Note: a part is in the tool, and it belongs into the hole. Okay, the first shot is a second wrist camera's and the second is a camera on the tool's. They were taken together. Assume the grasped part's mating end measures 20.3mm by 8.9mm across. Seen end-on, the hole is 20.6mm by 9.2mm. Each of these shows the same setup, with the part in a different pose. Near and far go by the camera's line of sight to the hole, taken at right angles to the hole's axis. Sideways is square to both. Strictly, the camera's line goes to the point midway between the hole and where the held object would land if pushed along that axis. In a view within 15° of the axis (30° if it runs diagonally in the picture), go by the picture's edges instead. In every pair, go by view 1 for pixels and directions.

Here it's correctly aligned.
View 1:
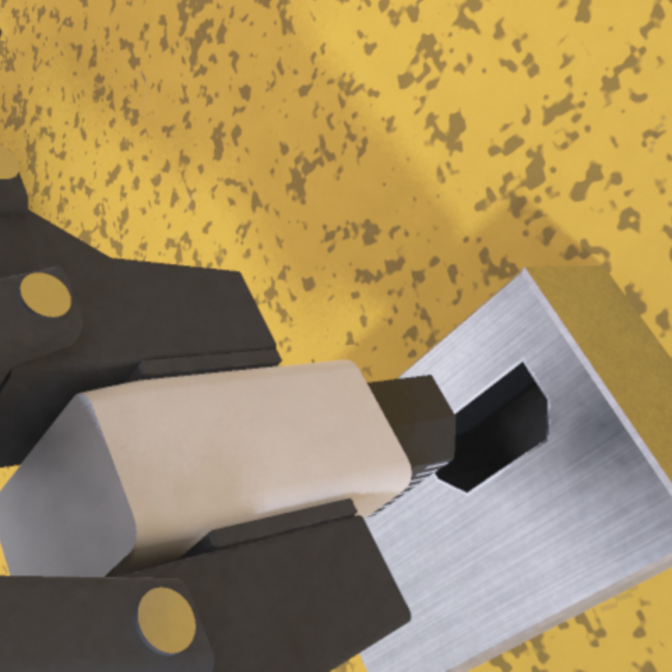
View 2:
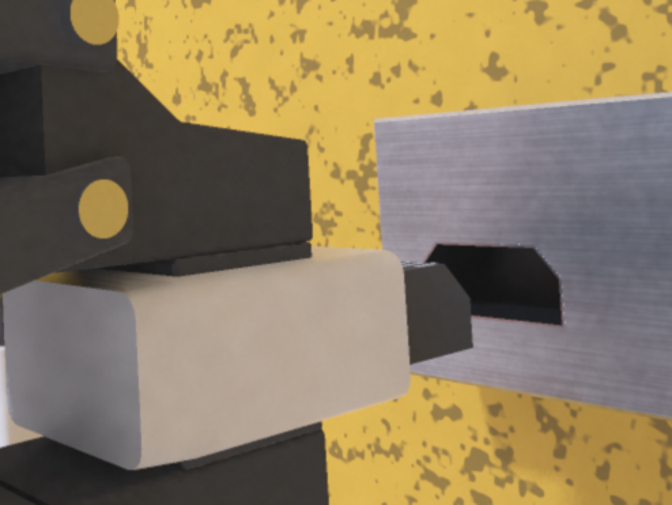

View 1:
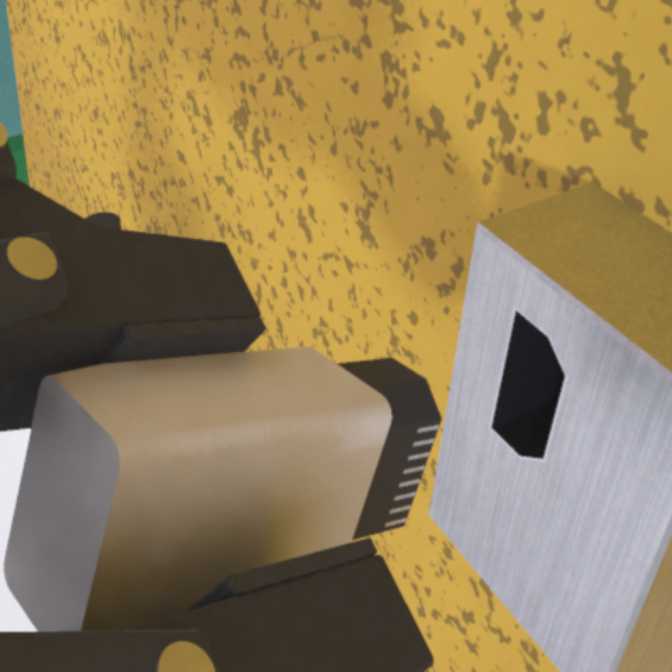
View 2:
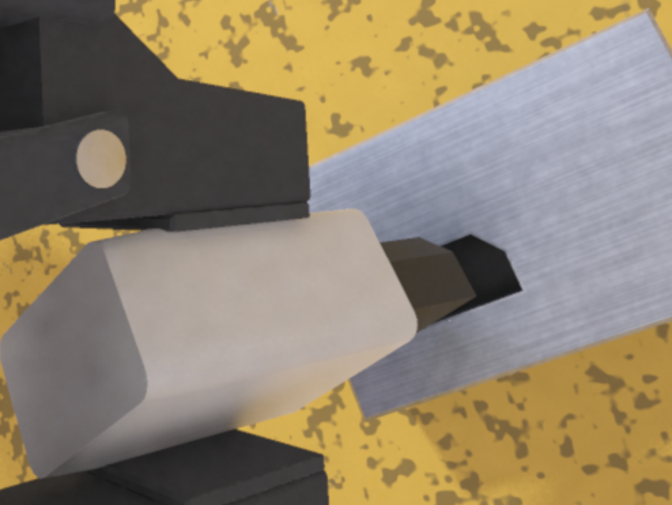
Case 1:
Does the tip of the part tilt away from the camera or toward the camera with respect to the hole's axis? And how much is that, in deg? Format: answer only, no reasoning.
23 degrees away
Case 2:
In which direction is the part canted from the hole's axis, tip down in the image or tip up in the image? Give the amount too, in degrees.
8 degrees down
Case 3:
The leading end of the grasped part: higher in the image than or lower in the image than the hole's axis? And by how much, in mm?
0 mm
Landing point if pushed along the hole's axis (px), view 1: (528, 395)

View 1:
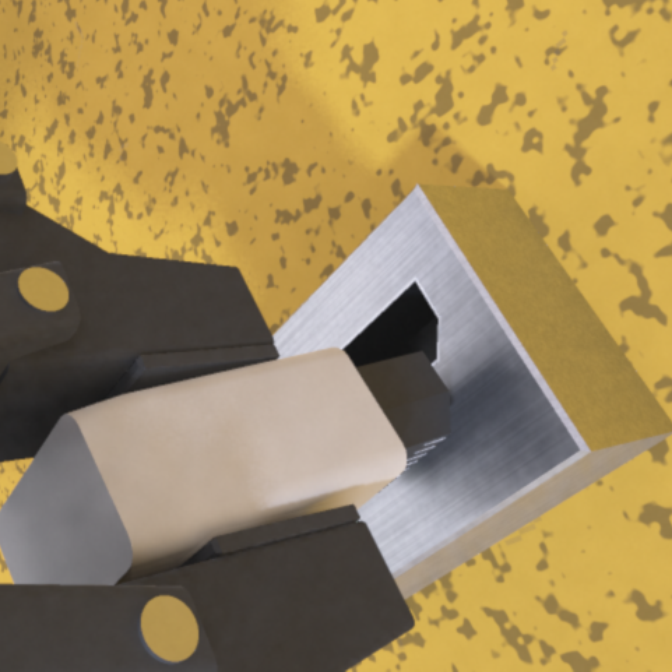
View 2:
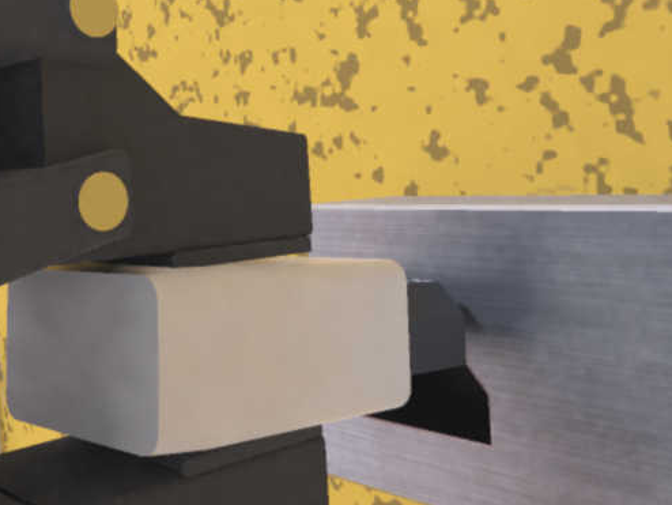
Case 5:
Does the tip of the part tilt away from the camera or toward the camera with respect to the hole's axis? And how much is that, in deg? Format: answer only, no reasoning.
1 degree toward
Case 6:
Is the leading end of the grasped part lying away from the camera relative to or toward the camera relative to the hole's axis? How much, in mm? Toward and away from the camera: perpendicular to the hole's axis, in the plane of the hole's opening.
4 mm toward
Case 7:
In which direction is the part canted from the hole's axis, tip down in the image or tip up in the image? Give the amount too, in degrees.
5 degrees up
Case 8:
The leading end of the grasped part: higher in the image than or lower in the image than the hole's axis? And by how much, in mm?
9 mm lower
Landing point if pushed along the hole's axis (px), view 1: (416, 426)

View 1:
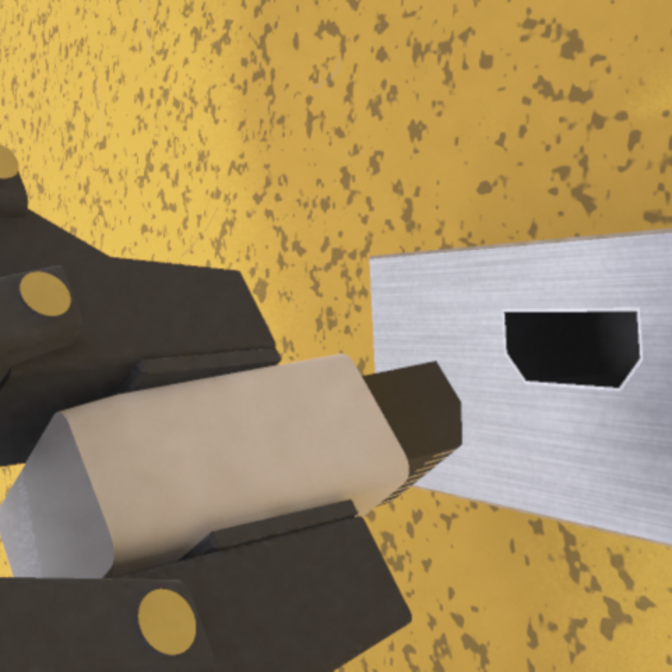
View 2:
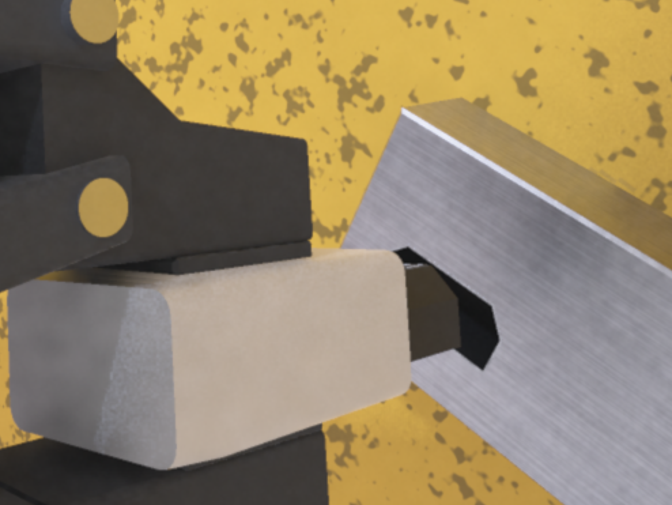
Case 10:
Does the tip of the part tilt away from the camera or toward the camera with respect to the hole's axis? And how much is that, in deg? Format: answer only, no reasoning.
5 degrees away
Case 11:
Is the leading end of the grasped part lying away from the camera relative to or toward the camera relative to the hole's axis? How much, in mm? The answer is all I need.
4 mm away
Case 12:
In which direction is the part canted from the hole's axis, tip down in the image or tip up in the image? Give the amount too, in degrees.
5 degrees up
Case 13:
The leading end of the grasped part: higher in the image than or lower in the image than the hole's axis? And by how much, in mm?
9 mm lower
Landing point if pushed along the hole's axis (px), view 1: (558, 419)

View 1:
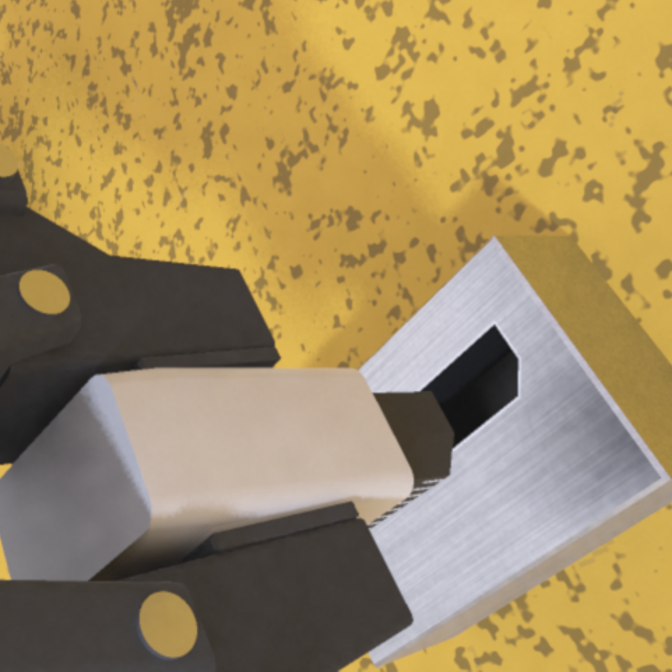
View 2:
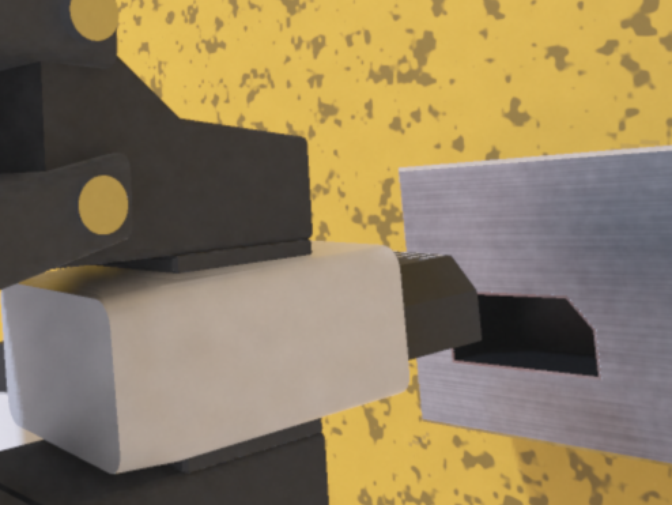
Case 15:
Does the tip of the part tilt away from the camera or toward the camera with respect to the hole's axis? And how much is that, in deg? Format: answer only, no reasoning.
4 degrees away
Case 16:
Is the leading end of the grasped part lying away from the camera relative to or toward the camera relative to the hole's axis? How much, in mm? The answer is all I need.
3 mm toward
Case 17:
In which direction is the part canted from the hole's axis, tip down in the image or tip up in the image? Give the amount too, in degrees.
4 degrees down
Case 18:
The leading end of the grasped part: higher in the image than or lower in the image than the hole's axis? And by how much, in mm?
7 mm lower
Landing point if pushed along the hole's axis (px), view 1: (496, 446)

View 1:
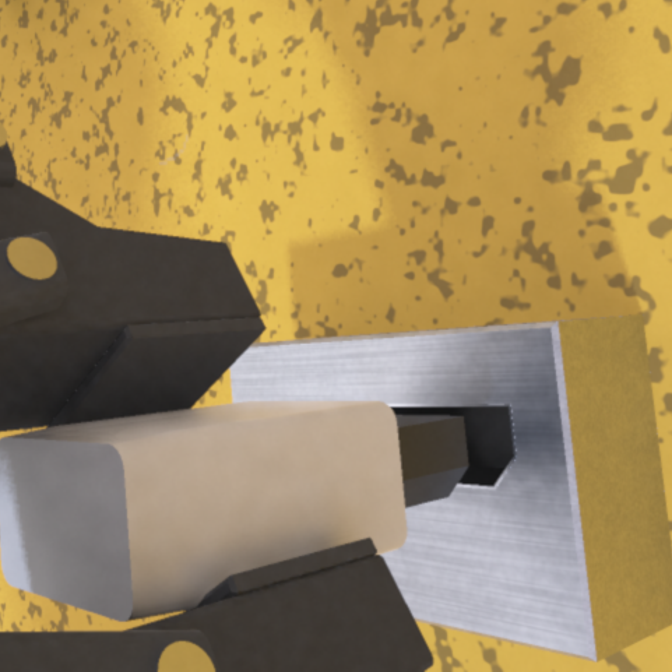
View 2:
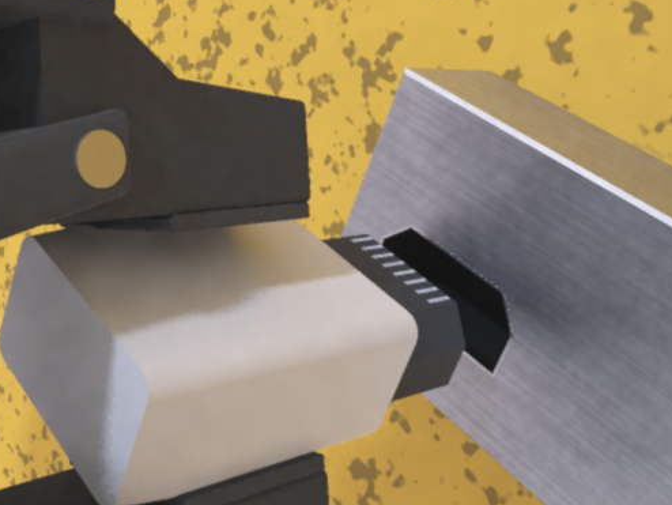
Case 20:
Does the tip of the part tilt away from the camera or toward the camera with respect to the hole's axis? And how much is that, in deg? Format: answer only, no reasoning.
0 degrees
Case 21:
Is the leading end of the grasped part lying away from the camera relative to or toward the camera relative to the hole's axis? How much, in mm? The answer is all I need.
0 mm
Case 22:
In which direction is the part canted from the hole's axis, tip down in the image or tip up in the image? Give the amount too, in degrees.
0 degrees
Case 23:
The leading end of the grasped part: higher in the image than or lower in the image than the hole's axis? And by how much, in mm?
0 mm
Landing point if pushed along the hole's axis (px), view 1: (440, 444)
